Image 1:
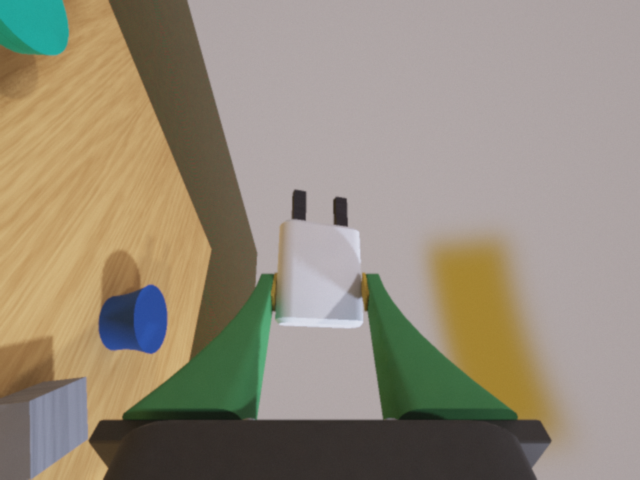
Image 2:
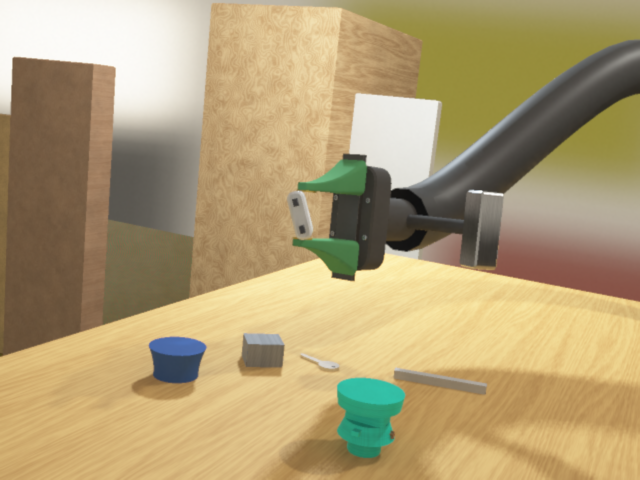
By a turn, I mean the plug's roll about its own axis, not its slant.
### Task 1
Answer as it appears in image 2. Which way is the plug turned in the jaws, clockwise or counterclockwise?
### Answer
Counterclockwise
